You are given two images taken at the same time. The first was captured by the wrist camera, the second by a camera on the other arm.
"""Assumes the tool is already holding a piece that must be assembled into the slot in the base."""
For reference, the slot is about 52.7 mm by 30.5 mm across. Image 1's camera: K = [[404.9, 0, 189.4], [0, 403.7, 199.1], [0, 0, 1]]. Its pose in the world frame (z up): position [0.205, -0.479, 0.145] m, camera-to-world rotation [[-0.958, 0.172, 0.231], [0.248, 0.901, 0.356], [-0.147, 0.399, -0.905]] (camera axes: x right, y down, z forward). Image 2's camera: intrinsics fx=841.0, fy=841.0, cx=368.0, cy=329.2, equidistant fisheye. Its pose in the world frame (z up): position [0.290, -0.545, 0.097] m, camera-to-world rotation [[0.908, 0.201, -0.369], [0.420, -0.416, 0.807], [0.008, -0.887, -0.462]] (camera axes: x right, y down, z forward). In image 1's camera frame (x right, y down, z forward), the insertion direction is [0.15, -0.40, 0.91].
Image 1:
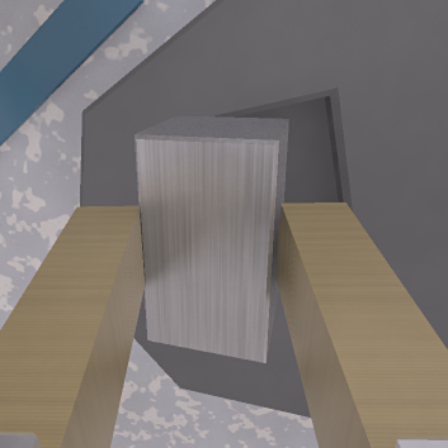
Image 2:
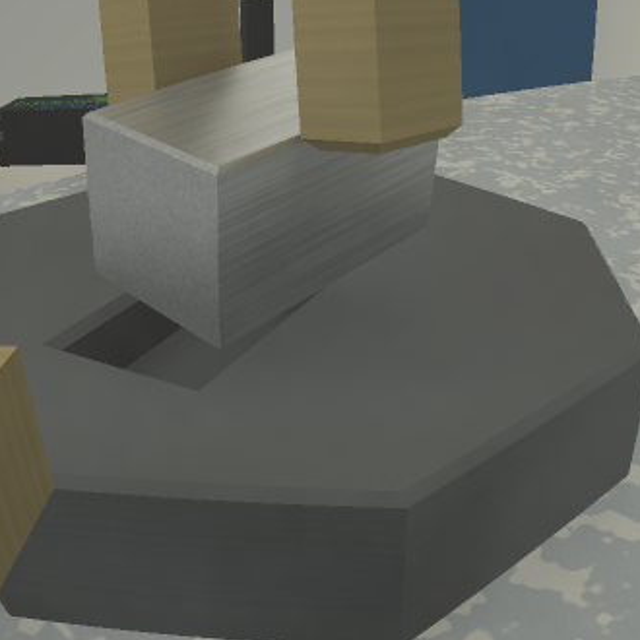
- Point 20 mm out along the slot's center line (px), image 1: [295, 224]

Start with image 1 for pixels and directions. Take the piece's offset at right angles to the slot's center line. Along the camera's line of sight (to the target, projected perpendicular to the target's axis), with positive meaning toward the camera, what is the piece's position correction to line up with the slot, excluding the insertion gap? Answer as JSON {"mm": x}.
{"mm": -2}
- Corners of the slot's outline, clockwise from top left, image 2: [57, 342], [221, 240], [344, 263], [195, 382]

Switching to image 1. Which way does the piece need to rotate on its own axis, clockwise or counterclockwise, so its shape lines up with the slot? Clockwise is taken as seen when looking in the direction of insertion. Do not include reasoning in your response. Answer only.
Counterclockwise

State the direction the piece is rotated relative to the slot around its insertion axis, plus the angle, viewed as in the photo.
clockwise, 13°
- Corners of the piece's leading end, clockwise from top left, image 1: [180, 118], [285, 121], [275, 294], [184, 281]
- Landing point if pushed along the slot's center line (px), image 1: [232, 190]
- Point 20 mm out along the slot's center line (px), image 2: [202, 198]
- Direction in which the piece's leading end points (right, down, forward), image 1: [0.29, -0.33, 0.90]
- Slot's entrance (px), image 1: [289, 194]
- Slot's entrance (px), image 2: [210, 299]
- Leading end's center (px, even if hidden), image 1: [229, 210]
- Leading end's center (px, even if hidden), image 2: [270, 251]

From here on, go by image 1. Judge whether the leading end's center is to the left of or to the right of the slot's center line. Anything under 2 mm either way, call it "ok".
Left

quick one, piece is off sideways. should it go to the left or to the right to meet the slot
to the right
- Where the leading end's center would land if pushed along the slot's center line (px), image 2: [273, 326]
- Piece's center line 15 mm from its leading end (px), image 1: [217, 231]

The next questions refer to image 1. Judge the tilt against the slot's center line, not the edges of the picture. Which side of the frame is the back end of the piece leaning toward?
Left

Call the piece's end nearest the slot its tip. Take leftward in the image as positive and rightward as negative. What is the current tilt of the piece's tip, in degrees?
-8°
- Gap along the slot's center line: 14 mm
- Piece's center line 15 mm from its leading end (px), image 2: [272, 170]

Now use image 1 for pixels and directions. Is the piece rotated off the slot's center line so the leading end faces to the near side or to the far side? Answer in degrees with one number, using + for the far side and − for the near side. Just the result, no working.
4

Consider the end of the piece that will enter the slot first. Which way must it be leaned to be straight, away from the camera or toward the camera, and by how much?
Toward the camera, 4°
